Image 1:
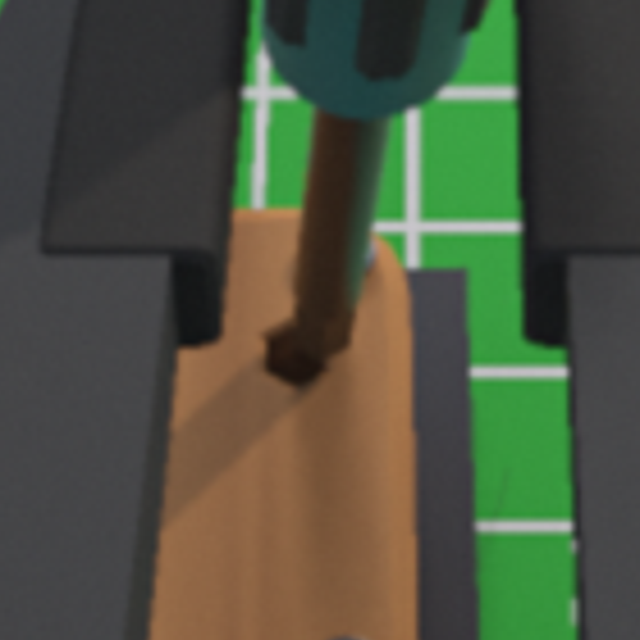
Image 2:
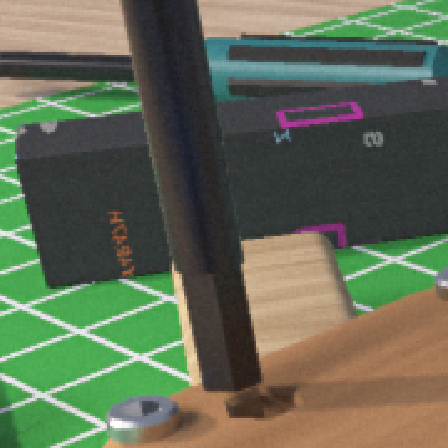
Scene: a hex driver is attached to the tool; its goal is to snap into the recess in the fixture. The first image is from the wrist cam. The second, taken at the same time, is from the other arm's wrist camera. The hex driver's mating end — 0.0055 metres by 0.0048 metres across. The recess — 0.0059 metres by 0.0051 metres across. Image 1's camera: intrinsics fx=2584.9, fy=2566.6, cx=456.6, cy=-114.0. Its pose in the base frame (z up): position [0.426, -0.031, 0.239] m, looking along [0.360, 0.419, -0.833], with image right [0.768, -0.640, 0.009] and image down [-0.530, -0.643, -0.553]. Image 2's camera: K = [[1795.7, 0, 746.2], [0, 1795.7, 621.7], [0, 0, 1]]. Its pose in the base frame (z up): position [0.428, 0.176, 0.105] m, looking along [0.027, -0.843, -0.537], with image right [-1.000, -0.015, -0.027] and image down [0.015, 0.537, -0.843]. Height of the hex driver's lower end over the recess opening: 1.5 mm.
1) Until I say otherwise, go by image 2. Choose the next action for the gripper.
Swing the hex driver's top 6° to the near side, pivoting on its bottom. Move the hex driver 2.2 mm right and 1.2 mm to the near side. Then guide it straight in.
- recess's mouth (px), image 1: (295, 353)
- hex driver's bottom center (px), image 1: (321, 332)
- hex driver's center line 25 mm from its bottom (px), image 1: (338, 213)
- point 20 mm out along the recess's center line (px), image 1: (283, 248)
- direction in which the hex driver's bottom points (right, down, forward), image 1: [-0.09, 0.50, 0.86]
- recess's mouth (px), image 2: (264, 402)
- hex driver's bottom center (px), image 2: (232, 383)
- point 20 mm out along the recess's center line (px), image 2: (219, 165)
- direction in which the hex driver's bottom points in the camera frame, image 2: [0.05, 0.89, 0.45]
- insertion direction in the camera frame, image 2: [0.03, 0.84, 0.54]
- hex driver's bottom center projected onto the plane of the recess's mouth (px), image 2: (236, 400)
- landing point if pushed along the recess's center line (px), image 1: (321, 339)
